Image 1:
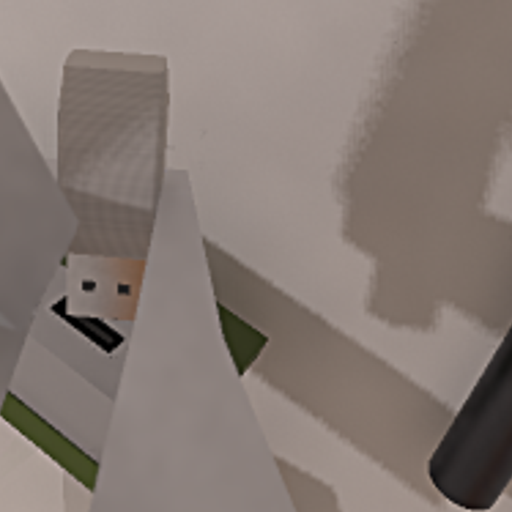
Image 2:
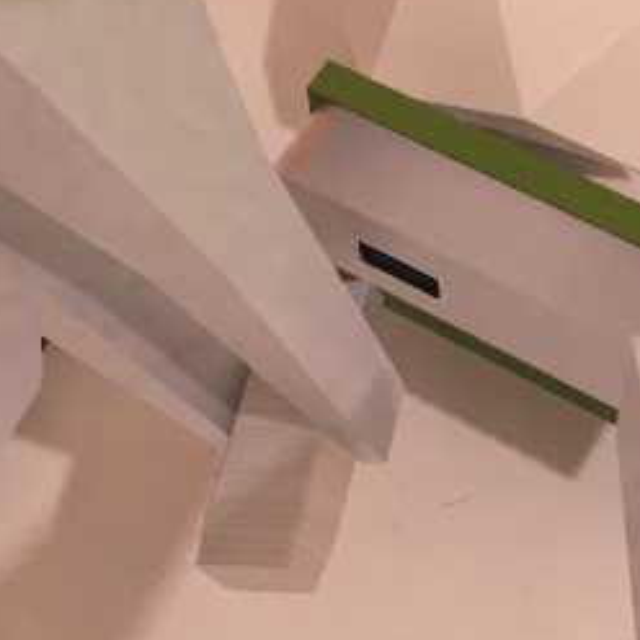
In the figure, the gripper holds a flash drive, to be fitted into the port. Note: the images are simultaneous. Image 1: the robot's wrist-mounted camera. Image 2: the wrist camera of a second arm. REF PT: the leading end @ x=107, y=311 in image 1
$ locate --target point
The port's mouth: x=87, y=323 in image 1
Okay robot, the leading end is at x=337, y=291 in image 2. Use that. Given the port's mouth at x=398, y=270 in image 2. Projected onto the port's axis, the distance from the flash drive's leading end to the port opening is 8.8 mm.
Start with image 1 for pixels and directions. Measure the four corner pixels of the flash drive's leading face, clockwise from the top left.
x=71, y=299, x=147, y=307, x=144, y=323, x=66, y=315
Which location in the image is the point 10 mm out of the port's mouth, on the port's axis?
x=106, y=280
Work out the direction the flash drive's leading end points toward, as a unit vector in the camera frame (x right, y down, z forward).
[-0.06, 0.90, 0.43]
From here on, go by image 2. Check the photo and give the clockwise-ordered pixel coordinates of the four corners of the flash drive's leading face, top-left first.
x=291, y=284, x=369, y=277, x=385, y=297, x=308, y=303
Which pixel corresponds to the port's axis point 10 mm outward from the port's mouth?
x=359, y=326
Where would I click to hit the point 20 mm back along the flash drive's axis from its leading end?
x=298, y=427
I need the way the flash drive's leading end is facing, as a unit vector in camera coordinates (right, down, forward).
[0.22, -0.85, 0.47]
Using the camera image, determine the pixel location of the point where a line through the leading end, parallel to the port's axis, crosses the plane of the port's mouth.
x=373, y=241
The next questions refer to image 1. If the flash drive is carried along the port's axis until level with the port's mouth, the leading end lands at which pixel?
x=90, y=350
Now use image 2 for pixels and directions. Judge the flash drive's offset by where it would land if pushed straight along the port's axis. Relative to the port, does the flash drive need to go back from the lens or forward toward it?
Back from the lens, 3 mm.
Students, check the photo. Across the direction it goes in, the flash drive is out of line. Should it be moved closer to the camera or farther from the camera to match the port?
Farther
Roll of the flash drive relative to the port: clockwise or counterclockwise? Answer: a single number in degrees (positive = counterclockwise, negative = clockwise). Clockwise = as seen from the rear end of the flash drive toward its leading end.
+26
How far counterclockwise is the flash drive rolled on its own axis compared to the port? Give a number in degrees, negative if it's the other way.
+26
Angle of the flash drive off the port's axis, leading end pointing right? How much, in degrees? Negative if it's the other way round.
-17
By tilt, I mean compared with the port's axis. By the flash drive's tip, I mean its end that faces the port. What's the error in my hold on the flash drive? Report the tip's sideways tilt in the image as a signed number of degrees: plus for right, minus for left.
-17°
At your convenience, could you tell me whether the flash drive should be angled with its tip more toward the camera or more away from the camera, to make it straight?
Toward
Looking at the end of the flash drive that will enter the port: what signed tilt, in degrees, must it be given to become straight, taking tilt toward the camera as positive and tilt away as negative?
8°
